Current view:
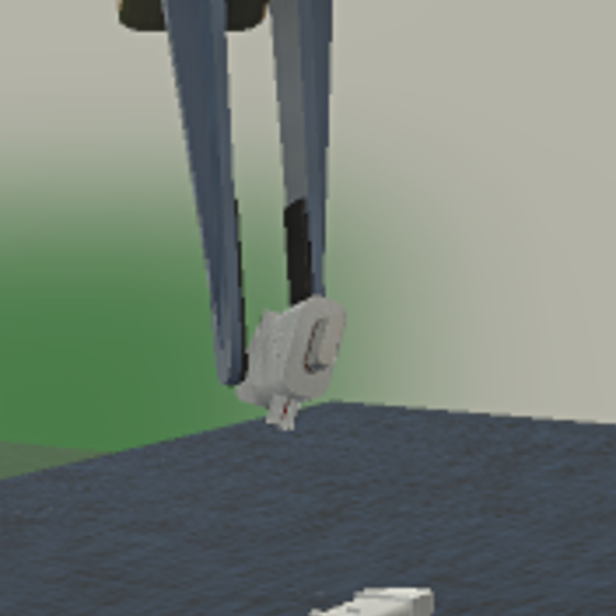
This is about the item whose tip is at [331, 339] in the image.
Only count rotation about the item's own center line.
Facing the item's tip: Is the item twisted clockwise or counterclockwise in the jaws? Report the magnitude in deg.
clockwise, 20°

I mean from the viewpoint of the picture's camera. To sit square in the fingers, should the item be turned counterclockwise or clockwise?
counterclockwise
